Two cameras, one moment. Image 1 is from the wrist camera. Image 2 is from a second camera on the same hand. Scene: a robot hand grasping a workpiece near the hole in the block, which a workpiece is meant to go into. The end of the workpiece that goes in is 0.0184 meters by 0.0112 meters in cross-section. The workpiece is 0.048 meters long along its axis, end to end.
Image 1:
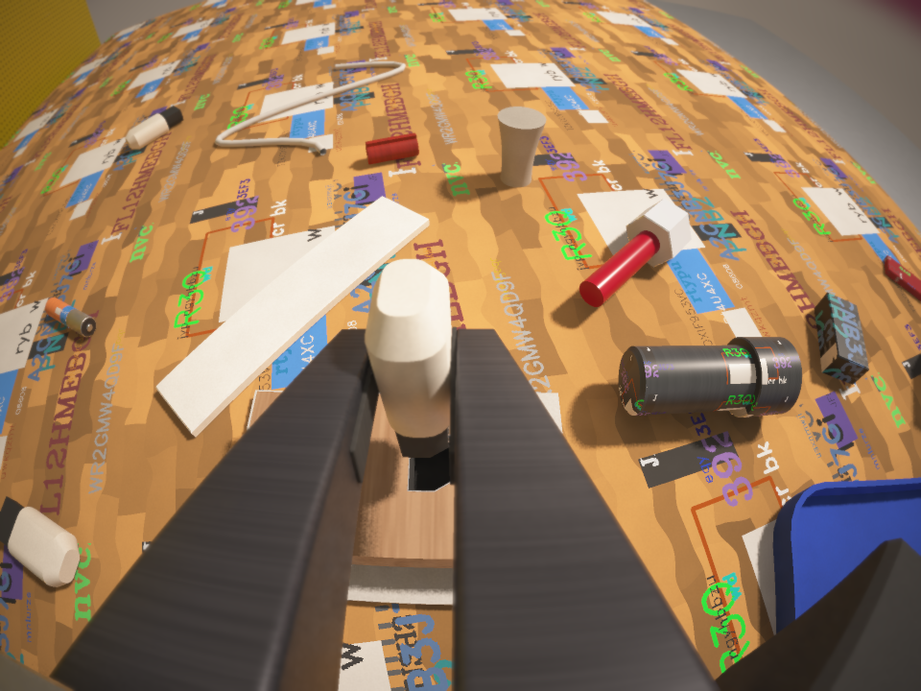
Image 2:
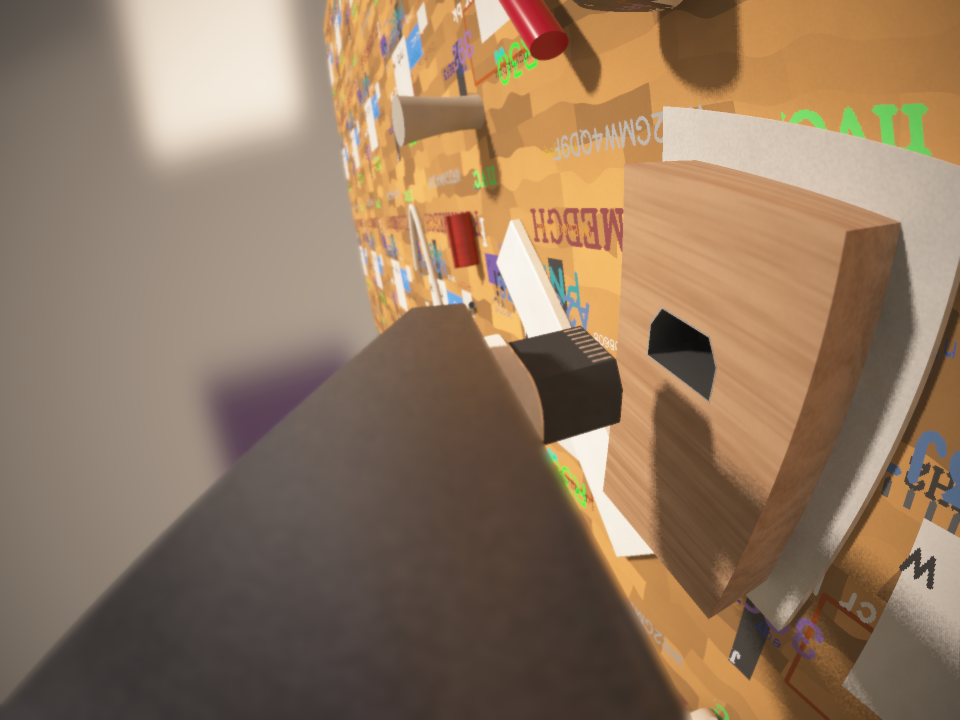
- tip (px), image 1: [427, 425]
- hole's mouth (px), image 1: [430, 458]
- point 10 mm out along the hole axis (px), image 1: [428, 445]
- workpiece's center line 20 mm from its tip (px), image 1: [419, 380]
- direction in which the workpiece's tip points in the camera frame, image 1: [0.02, 0.63, 0.78]
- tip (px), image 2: [597, 368]
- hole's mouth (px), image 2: [680, 350]
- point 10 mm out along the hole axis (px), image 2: [640, 363]
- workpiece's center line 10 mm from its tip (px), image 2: [546, 381]
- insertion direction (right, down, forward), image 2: [0.93, -0.25, 0.27]
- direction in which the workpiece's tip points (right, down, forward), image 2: [0.95, -0.23, 0.19]
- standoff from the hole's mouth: 18 mm
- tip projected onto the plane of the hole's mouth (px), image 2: [672, 344]
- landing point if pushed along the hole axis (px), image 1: [430, 450]
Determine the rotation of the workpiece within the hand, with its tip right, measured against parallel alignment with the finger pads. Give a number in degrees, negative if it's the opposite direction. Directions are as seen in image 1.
1
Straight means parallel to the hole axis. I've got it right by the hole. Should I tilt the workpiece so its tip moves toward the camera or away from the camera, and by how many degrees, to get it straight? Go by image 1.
Tip away from the camera, 5°
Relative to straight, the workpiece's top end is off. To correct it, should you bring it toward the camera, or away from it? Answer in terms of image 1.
toward
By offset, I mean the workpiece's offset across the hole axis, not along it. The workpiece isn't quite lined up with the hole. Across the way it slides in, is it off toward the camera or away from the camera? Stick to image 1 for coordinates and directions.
away
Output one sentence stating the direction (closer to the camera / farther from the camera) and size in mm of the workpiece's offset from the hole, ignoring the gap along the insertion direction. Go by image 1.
The workpiece is 2 mm farther from the camera.
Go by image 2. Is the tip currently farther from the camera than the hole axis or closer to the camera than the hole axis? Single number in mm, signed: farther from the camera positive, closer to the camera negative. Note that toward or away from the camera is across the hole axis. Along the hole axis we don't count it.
2
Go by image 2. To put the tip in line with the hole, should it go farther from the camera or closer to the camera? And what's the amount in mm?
2 mm closer
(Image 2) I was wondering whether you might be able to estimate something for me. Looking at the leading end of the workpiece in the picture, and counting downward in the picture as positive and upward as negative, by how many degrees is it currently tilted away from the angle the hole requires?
+2°
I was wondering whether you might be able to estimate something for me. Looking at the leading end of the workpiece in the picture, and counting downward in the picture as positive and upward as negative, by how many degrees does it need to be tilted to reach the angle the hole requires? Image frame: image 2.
-2°
